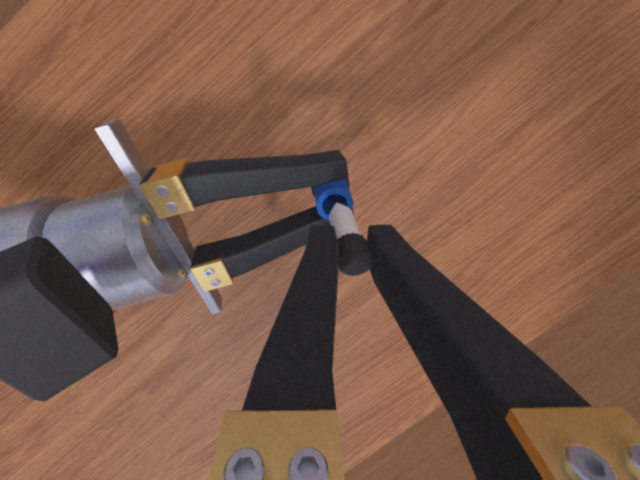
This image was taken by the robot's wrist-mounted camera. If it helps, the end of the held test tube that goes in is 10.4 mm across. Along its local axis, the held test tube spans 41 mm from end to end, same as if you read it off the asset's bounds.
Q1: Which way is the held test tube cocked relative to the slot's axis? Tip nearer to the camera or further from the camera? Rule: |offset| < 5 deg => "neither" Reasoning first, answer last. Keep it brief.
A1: If it were straight, the held test tube would be seen about 31° from end-on
It's seen about 32° from end-on
Its back end leans 32 - 31 = 1° further from the camera, so its tip points nearer to the camera
So: neither

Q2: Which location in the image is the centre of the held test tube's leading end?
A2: [337, 205]

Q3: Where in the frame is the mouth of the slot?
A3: [334, 205]

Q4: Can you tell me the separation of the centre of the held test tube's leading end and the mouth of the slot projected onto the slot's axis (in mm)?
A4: 1.9 mm

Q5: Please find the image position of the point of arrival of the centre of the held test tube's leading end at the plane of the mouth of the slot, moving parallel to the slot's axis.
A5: [336, 203]
